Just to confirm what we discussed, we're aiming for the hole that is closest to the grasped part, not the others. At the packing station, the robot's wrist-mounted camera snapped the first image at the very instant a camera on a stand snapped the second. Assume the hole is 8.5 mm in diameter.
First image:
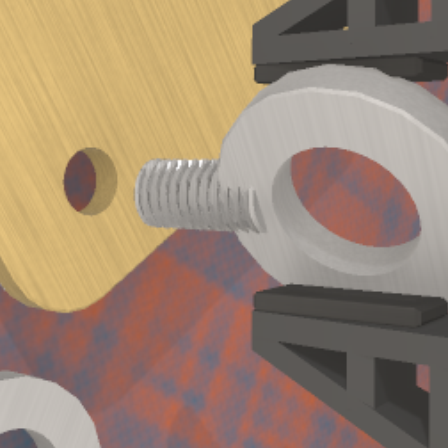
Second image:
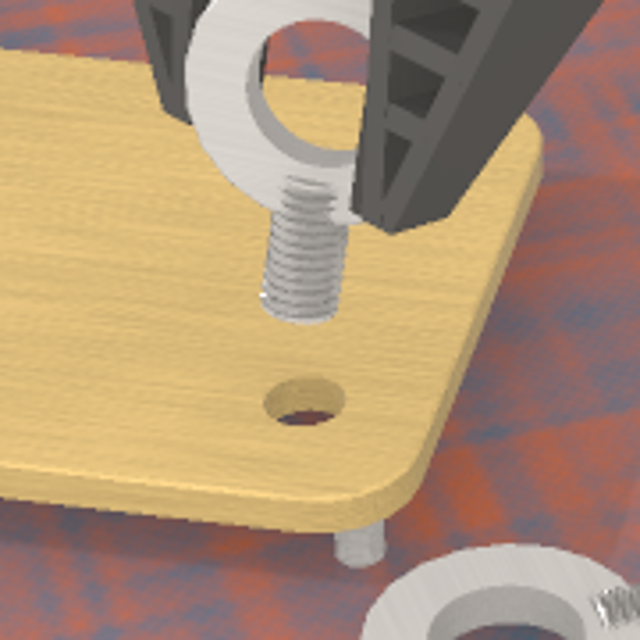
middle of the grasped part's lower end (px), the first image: (153, 192)
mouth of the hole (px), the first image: (91, 181)
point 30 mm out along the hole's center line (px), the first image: (273, 186)
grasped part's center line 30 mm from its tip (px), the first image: (408, 201)
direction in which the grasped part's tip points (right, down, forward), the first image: [-0.80, -0.01, 0.59]
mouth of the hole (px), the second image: (304, 401)
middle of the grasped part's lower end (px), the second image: (298, 307)
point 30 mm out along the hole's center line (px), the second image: (288, 153)
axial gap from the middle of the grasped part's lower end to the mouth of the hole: 12.6 mm
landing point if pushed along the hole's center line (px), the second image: (305, 409)
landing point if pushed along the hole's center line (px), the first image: (85, 190)

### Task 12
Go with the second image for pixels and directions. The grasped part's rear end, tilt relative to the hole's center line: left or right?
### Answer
right

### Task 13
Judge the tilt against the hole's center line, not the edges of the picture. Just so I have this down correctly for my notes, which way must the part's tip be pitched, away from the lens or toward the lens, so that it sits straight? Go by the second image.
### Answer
Away

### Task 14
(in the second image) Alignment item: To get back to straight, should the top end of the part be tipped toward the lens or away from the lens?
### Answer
The top end should be tipped 8° toward the lens.

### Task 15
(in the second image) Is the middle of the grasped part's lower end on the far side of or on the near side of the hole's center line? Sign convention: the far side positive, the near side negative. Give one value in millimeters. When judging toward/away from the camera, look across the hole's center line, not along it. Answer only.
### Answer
-1.4

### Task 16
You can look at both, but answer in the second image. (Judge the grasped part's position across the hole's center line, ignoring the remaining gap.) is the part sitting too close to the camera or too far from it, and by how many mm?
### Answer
too close to the camera, 1.4 mm
